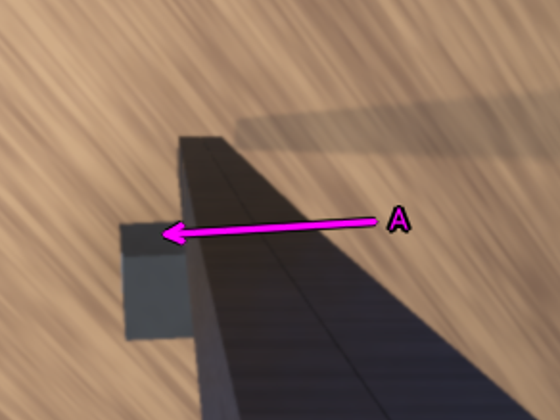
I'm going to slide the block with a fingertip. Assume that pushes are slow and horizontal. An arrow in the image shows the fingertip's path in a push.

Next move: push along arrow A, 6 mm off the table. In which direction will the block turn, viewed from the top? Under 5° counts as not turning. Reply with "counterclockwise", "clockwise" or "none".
counterclockwise

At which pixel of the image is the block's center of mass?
(163, 278)

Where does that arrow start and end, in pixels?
From (373, 221) to (166, 234)
